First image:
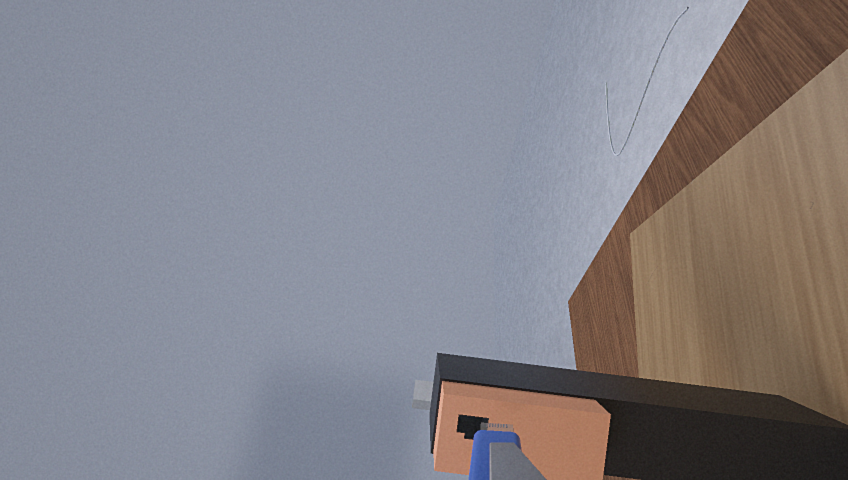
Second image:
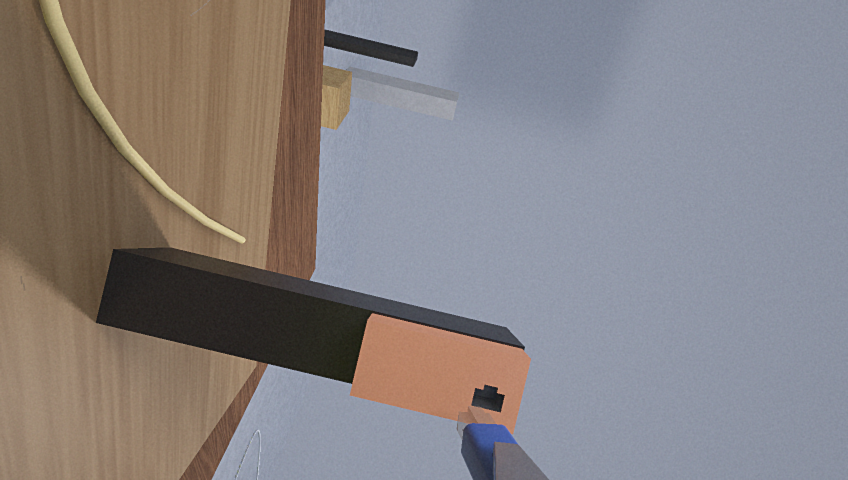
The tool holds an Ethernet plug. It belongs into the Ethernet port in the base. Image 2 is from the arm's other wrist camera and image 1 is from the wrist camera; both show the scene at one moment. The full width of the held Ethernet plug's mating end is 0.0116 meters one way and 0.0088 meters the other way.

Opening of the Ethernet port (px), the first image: (472, 425)
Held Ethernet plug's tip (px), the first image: (496, 432)
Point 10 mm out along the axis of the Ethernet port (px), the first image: (475, 435)
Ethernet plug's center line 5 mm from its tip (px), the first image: (496, 437)
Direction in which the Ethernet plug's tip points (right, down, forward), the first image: [0.15, 0.04, 0.99]
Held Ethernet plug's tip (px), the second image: (472, 420)
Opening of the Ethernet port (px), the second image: (488, 400)
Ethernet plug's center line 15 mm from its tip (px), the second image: (484, 440)
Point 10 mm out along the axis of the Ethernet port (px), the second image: (491, 409)
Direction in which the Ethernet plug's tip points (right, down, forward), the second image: [-0.15, -0.06, 0.99]
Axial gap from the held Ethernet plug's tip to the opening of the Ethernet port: 14.8 mm
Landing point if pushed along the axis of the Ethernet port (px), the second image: (468, 406)
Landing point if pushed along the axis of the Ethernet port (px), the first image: (491, 416)
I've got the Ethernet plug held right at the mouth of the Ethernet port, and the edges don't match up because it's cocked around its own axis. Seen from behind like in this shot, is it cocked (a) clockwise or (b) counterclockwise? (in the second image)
b
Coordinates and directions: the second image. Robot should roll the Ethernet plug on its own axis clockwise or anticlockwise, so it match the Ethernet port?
clockwise
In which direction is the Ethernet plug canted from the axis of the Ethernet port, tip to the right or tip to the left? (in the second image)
Left
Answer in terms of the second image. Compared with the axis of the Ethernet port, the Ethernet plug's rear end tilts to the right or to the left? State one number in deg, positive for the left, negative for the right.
-7
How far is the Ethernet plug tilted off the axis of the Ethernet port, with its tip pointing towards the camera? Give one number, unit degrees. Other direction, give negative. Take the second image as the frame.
6
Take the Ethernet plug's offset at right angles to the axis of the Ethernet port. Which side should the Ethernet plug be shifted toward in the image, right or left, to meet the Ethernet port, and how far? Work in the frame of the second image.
Right, 8.0 mm
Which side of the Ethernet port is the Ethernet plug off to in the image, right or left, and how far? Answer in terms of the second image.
Left, 8.0 mm
